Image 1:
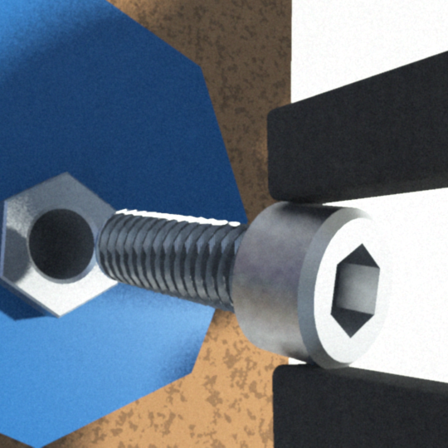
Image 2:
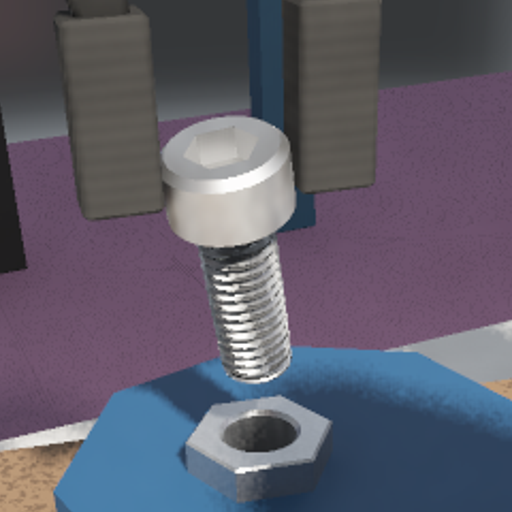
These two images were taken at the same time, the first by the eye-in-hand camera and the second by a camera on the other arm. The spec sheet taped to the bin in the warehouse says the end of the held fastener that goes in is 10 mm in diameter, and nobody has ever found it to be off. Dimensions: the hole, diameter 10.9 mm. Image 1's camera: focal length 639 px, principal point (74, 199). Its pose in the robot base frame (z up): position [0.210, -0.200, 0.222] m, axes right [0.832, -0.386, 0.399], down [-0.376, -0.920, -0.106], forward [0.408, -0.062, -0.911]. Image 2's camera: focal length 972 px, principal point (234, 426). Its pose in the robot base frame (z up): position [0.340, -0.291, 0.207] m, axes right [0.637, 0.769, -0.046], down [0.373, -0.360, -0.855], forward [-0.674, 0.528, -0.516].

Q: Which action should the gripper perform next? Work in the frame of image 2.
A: Tilt the held fastener's rear end 5° right and 15° farther from the camera, pivoting on its leading end. Move the held fastener 3.1 mm farther from the camera. Then guide it straight in.
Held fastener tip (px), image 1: (121, 245)
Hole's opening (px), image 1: (64, 243)
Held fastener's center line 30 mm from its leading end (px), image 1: (323, 284)
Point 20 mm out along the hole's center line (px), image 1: (126, 236)
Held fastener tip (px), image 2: (257, 361)
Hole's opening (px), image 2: (259, 430)
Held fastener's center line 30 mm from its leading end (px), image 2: (225, 173)
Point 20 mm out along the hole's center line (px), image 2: (254, 306)
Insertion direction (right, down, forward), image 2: [0.05, 0.86, 0.52]
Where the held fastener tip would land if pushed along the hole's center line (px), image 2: (260, 441)
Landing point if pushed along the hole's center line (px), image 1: (81, 248)
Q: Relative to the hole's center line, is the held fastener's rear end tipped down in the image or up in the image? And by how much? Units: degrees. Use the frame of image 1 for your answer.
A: Down, 11°
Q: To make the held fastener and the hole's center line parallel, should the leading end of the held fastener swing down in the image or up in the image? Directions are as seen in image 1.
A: Down
